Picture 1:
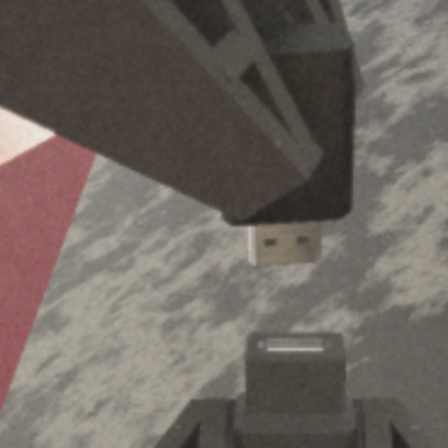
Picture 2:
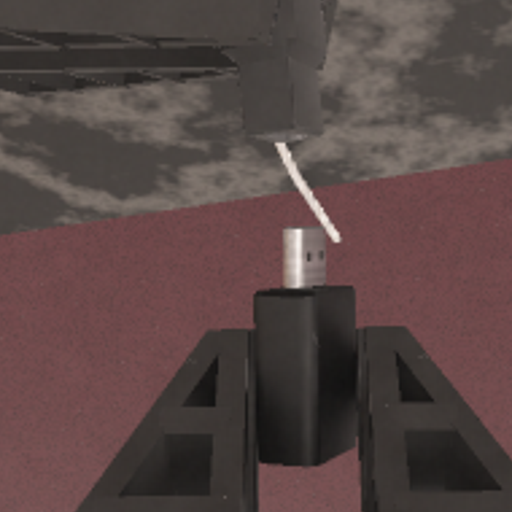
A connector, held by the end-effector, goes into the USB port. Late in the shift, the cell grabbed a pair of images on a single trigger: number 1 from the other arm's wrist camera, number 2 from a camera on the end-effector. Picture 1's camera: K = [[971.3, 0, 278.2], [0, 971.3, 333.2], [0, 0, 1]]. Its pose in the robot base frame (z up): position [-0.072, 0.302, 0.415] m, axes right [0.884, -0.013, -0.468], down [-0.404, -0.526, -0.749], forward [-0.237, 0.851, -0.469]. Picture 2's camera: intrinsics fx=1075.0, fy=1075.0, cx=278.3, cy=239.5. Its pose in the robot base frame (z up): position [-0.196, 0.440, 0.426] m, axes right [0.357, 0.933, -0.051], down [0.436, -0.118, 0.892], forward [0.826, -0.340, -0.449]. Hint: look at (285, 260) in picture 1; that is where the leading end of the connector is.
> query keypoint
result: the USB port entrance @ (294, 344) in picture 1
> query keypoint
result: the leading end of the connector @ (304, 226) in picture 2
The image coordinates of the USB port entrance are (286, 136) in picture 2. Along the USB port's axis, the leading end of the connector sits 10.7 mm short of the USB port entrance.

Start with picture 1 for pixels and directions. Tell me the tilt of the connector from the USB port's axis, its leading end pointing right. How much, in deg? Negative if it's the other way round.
1

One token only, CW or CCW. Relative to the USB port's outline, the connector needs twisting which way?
CW

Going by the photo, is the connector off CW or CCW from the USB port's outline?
It's off 6° CCW.

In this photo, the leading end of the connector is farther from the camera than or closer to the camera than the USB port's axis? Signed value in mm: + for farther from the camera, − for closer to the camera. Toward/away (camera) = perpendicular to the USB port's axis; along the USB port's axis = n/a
1
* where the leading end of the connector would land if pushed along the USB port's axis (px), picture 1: (286, 339)

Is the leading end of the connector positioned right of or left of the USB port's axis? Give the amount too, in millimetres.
left, 1 mm

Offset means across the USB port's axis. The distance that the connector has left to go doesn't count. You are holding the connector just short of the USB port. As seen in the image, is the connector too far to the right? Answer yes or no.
No

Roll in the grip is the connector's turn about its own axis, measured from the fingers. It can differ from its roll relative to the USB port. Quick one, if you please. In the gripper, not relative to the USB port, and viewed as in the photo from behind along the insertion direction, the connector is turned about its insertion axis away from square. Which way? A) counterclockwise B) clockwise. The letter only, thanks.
A

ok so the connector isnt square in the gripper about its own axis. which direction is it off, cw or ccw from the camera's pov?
ccw
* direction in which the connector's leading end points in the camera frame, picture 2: [-0.02, -1.00, 0.00]
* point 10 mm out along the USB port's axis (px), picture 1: (294, 270)
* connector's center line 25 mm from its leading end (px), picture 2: (309, 445)
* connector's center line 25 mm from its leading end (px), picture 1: (281, 48)
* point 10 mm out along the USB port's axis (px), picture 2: (296, 222)
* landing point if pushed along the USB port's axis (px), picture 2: (293, 134)

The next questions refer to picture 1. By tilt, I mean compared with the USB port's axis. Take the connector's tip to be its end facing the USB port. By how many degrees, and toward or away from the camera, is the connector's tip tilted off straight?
6 degrees, away from the camera.
